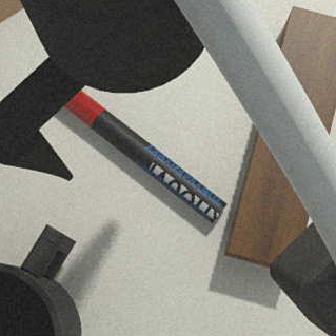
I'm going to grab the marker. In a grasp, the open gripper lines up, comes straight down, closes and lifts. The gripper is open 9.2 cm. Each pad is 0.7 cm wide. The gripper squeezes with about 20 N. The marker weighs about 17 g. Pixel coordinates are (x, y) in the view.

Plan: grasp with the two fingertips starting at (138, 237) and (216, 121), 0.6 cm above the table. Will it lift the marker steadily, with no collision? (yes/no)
yes
